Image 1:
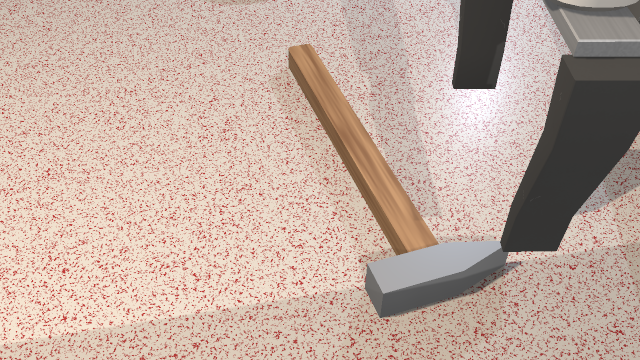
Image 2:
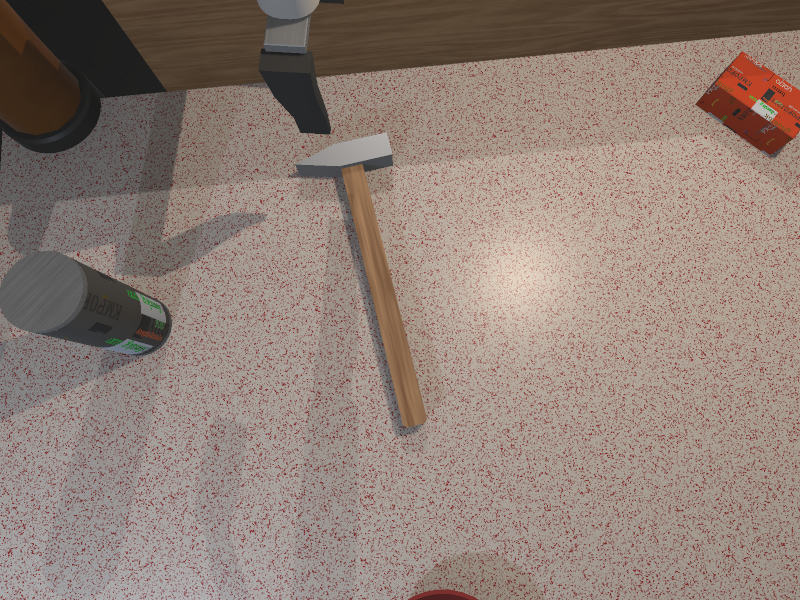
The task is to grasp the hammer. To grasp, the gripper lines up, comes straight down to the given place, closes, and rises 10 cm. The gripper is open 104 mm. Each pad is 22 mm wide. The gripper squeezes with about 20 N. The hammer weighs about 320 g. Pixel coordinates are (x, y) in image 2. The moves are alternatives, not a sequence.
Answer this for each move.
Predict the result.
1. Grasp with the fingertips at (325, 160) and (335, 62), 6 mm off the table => A finger hits the hammer on the way in.
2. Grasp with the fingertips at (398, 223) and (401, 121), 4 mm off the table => A finger catches its edge, and pushes it aside.
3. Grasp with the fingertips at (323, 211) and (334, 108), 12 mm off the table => It's held firmly, and lifts cleanly.
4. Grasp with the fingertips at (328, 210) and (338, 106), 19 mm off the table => It's held firmly, and lifts cleanly.
